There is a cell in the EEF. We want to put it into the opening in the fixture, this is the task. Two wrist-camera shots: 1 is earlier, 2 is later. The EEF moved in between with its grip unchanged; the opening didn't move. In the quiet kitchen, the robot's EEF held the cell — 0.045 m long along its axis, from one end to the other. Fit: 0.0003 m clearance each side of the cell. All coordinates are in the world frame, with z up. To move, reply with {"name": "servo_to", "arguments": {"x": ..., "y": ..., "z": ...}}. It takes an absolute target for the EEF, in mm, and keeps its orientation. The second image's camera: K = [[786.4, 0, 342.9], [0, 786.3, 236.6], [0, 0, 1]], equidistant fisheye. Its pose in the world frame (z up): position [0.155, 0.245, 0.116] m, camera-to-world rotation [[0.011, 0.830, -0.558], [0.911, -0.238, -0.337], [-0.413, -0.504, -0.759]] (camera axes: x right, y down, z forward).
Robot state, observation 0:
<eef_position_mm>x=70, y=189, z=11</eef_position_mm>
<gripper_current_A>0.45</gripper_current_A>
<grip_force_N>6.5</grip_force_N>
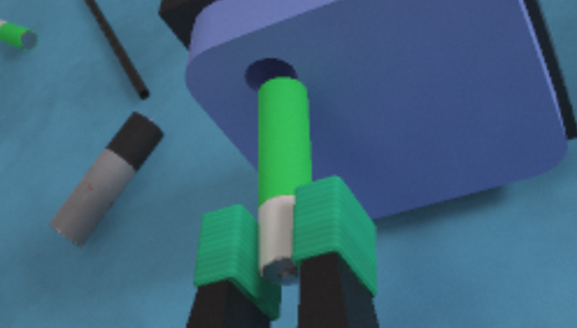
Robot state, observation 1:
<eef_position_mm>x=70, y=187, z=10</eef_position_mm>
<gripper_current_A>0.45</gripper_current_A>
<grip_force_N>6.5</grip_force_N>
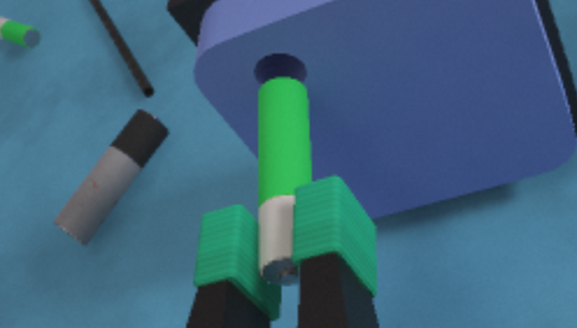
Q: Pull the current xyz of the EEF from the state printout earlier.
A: x=70, y=187, z=10

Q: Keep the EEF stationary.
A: {"name": "servo_to", "arguments": {"x": 70, "y": 187, "z": 10}}
